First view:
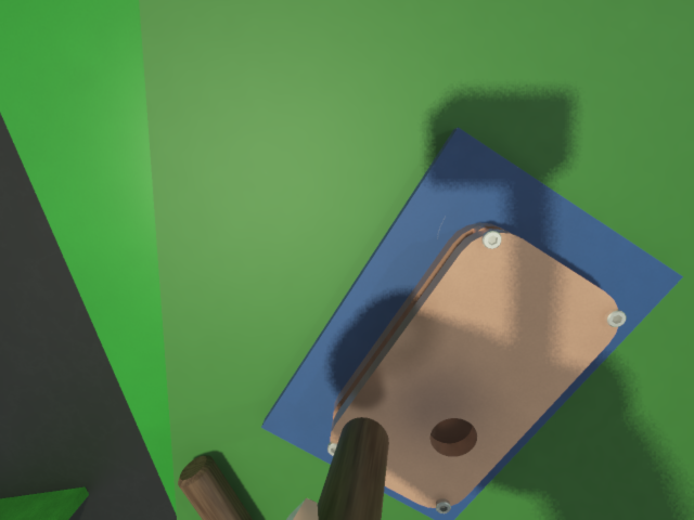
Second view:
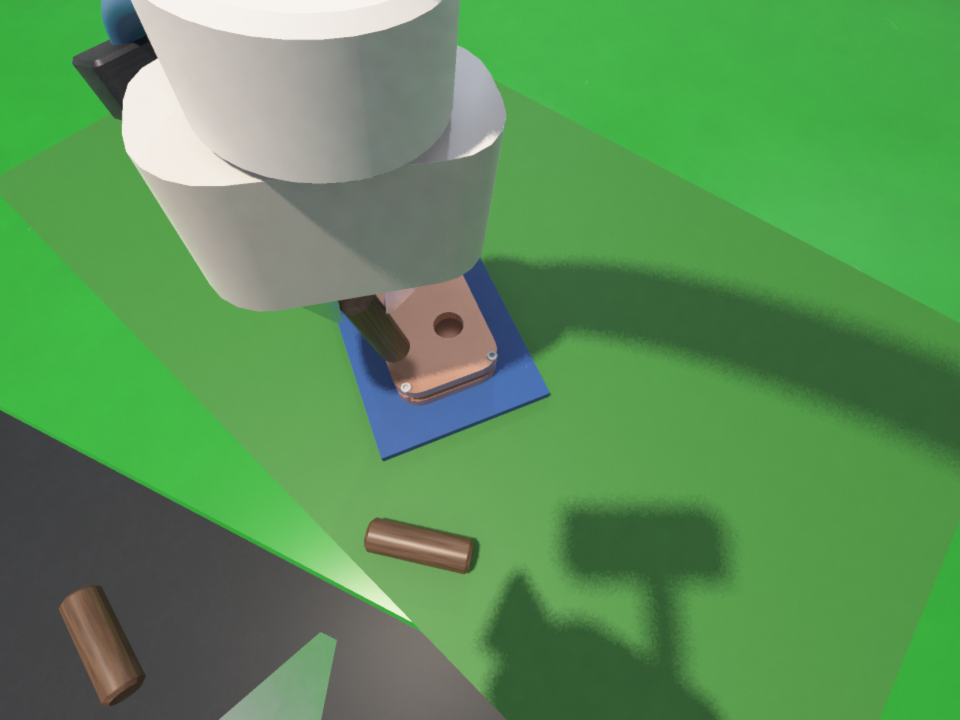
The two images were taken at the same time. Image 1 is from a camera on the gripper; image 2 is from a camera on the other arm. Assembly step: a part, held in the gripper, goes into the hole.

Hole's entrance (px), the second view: (448, 324)
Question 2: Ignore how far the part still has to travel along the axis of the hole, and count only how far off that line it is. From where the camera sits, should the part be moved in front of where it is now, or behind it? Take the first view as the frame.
behind
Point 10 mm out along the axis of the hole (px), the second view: (447, 315)
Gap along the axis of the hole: 11.0 mm
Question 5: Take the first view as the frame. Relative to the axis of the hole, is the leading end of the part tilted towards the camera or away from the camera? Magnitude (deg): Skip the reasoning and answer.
Away, 10°
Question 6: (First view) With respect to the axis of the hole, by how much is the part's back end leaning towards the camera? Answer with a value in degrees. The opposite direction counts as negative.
10
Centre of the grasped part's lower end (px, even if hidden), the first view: (365, 436)
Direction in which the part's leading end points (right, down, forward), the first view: [0.18, -0.12, 0.98]
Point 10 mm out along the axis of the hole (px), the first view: (460, 458)
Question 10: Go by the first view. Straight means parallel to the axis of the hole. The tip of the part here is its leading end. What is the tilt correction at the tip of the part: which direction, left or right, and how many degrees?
Left, 6°
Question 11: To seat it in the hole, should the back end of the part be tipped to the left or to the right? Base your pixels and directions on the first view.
right
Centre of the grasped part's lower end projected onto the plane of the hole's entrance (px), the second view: (399, 359)
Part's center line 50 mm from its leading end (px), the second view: (358, 301)
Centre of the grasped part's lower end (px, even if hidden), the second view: (396, 350)
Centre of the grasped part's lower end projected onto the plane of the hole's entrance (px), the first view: (365, 416)
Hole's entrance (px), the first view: (453, 437)
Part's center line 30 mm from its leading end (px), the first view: (351, 501)
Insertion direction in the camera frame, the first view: [0.05, -0.27, 0.96]
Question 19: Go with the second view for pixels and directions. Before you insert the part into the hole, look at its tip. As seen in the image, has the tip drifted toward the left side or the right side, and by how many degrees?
The right side, 11 degrees
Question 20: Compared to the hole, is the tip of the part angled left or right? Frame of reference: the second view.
Right.
